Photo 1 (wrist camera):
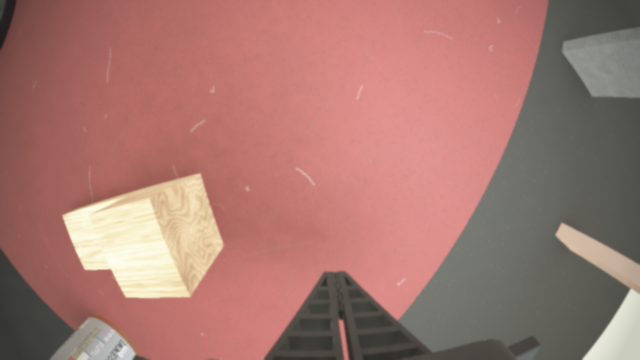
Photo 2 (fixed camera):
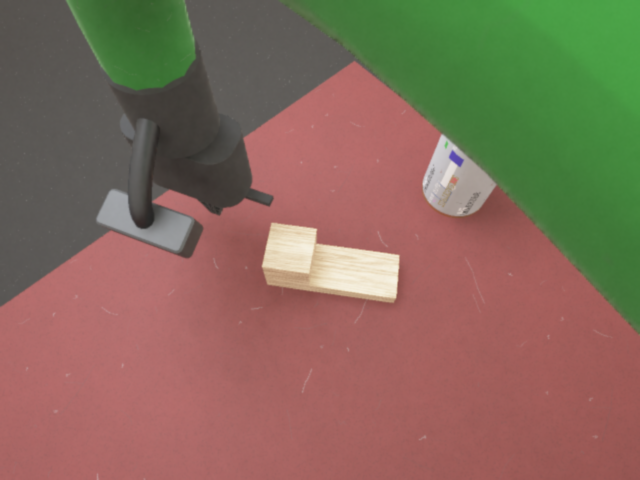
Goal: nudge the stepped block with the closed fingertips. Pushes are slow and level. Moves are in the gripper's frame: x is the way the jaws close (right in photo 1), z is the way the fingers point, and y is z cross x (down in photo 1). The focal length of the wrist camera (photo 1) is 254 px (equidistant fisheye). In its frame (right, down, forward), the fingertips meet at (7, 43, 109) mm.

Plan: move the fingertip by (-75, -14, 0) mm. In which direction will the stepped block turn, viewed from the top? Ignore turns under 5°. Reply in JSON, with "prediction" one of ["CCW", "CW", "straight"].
{"prediction": "straight"}

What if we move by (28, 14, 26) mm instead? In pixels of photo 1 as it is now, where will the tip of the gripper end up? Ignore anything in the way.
(378, 269)

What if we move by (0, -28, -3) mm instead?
(337, 221)
